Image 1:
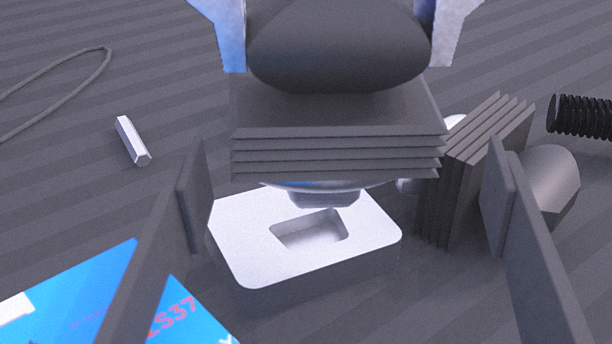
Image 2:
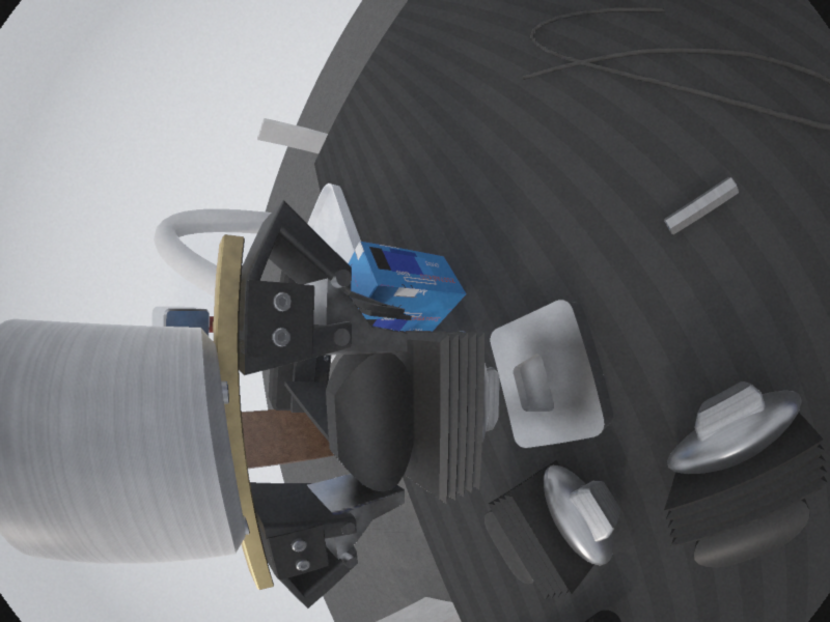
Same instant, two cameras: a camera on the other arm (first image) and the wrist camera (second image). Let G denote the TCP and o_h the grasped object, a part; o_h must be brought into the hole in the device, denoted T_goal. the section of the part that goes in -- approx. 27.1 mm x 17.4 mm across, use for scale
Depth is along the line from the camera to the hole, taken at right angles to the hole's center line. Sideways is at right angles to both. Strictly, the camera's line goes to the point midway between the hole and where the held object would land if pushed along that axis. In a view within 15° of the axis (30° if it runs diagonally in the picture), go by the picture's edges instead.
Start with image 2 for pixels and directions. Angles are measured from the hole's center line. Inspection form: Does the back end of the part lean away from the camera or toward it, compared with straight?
The back end leans 5° away from the camera.
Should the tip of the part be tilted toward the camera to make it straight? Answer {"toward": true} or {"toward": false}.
{"toward": false}
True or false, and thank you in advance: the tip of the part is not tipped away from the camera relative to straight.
True
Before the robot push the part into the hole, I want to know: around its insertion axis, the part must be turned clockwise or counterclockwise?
Counterclockwise
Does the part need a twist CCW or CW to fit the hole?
It needs a 20° twist CCW.
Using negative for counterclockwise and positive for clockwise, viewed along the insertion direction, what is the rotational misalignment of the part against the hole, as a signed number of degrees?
+20°
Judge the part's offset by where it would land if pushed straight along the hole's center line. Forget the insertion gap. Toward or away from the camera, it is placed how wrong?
Too far away from the camera
